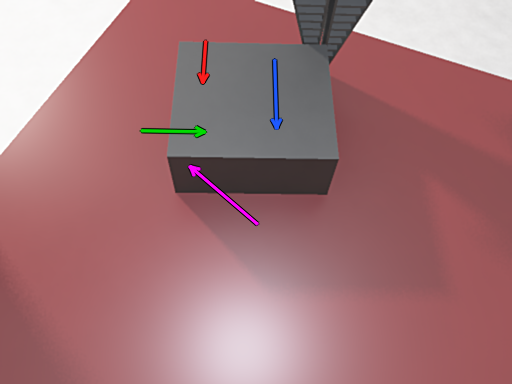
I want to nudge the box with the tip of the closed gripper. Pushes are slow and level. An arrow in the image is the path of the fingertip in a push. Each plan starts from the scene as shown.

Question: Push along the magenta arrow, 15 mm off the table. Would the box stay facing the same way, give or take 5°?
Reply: No.

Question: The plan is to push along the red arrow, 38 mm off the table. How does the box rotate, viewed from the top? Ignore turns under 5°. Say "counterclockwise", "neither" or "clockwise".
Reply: counterclockwise
